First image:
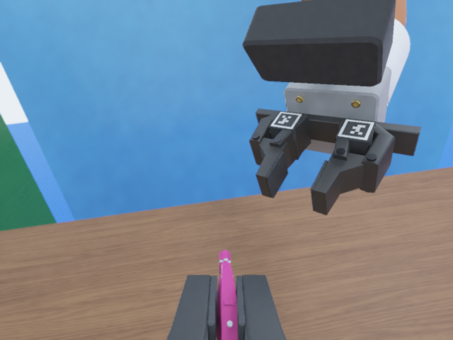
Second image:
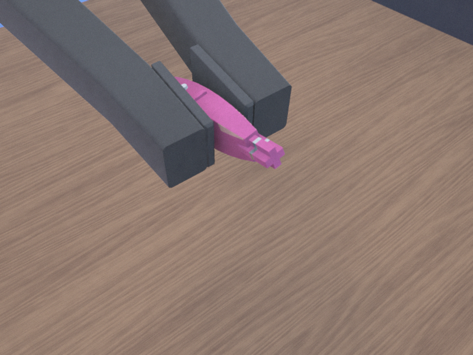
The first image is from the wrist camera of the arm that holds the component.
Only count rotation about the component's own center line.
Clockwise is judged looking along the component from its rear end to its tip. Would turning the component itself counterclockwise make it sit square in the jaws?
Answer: Yes
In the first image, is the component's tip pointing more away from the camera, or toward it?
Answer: Away
